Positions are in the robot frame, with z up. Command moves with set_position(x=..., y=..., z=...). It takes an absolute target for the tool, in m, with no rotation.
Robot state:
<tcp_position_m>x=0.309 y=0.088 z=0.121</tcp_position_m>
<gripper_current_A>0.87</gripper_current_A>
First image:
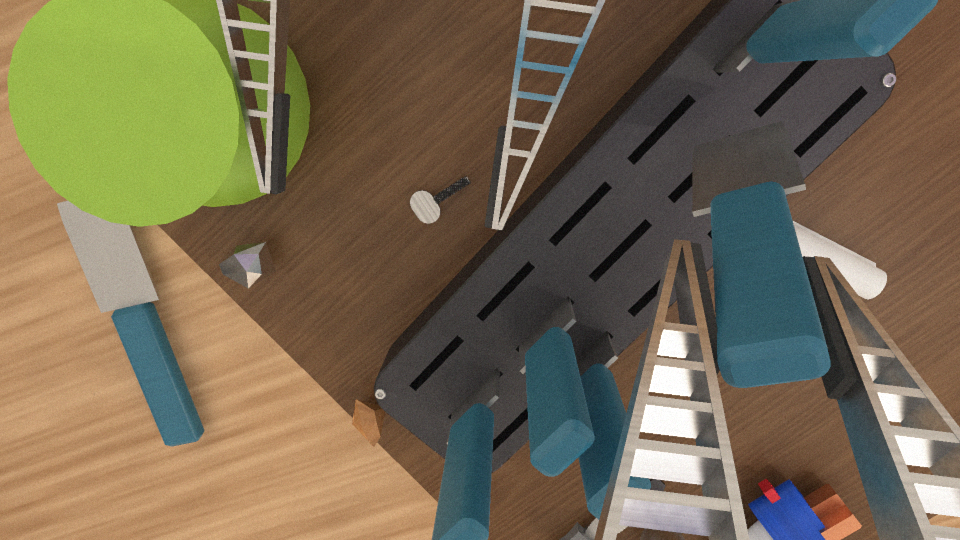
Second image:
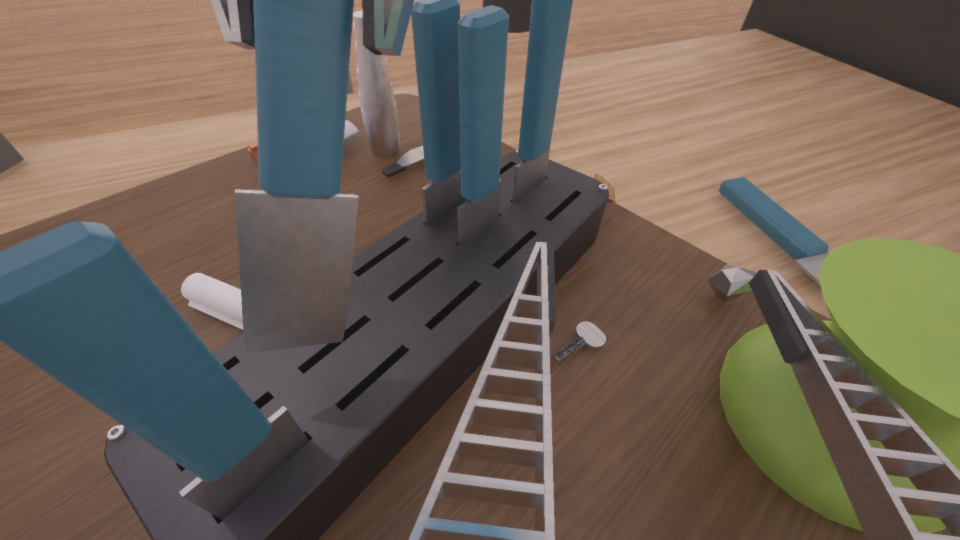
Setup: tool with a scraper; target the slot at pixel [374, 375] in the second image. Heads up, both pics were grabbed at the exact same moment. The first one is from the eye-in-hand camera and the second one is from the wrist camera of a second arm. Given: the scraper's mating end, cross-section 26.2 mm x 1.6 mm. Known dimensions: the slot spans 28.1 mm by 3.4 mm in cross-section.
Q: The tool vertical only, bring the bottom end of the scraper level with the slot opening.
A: set_position(x=0.309, y=0.088, z=0.103)
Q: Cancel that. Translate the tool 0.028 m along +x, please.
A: set_position(x=0.337, y=0.088, z=0.121)
